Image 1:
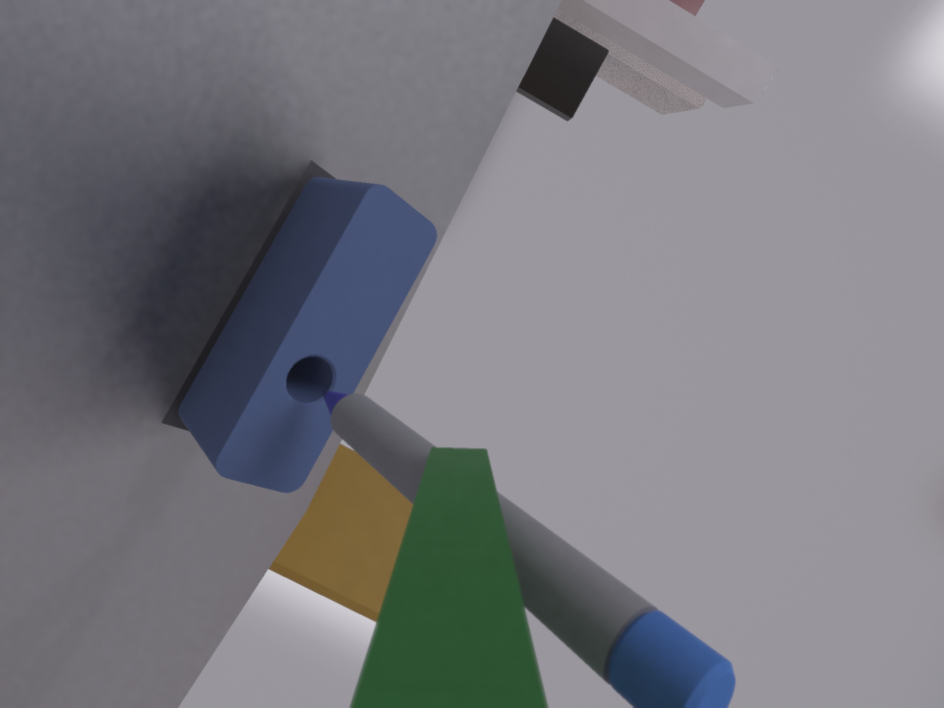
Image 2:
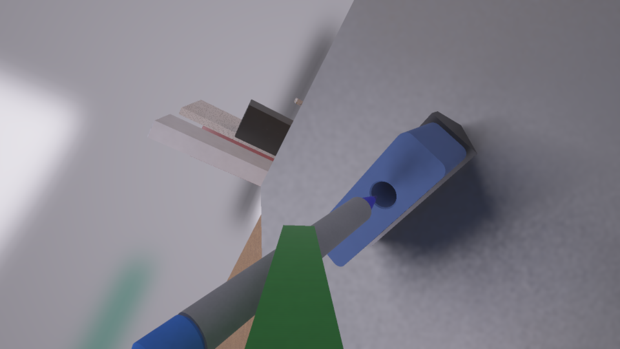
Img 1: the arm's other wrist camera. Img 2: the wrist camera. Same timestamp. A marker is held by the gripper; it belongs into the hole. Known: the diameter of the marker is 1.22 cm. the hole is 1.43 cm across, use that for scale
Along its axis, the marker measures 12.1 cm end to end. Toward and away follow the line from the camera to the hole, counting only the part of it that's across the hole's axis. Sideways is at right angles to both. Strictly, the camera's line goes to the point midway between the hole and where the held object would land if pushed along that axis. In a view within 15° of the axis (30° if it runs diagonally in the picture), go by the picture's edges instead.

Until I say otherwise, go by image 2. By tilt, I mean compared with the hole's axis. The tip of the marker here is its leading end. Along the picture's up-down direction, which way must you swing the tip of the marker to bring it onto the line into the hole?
Downward
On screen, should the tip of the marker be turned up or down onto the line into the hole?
down
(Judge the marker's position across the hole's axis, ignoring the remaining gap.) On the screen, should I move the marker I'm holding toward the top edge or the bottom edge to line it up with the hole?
bottom
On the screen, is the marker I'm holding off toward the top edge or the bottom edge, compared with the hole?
top
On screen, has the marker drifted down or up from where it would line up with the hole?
Up
